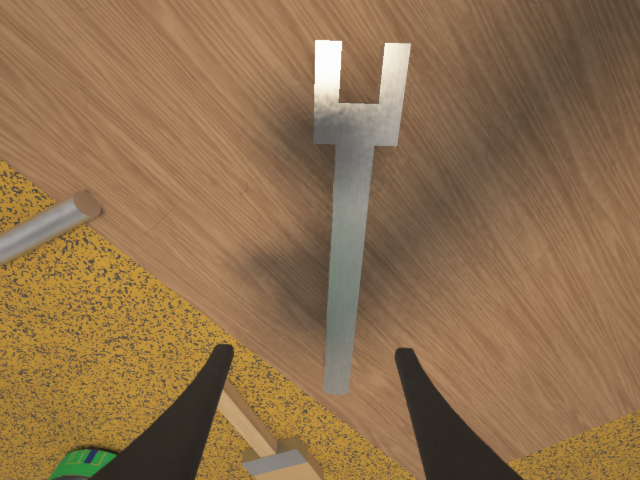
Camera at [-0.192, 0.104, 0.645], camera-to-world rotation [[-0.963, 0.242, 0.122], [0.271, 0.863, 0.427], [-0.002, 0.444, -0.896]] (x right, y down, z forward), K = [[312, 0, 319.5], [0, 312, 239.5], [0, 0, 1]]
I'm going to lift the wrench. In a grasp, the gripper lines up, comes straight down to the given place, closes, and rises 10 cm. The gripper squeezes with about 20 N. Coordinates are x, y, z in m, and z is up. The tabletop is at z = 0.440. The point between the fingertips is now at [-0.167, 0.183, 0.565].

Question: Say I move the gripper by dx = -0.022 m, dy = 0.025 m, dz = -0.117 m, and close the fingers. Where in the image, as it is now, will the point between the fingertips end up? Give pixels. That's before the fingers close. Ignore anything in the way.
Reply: [356, 245]

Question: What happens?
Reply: It's held firmly, and lifts cleanly.

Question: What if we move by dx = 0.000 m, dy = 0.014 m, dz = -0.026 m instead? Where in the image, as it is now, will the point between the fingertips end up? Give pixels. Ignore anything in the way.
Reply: [324, 329]

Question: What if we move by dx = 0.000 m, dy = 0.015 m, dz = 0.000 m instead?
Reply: [325, 380]
